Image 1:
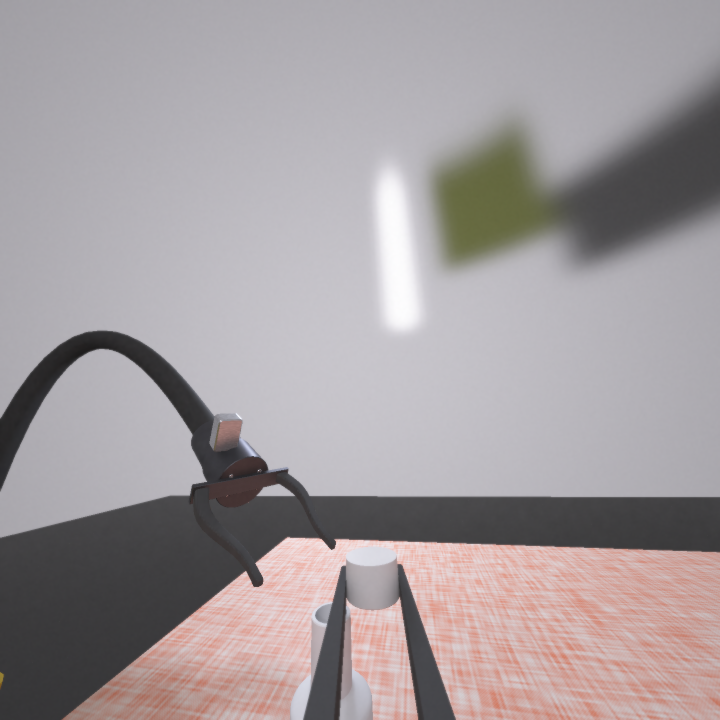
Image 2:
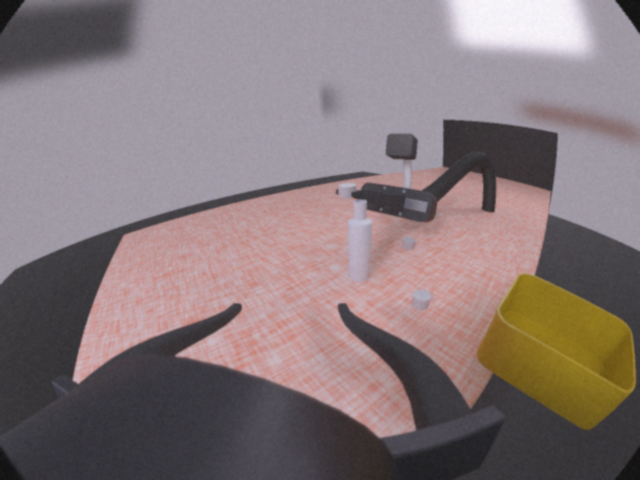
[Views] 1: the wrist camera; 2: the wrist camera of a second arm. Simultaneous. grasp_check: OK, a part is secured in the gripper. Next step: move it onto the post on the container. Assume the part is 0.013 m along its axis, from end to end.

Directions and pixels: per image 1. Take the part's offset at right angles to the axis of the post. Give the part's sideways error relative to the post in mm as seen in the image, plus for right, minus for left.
+16 mm
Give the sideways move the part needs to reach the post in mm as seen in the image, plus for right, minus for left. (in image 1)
-16 mm
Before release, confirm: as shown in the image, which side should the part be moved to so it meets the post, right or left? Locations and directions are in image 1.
Left
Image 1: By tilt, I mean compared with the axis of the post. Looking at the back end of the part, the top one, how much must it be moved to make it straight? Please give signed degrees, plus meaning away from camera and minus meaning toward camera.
-2.5°
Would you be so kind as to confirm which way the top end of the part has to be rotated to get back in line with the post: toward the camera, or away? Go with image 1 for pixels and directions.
Toward
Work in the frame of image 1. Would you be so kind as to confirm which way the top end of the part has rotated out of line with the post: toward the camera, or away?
Away
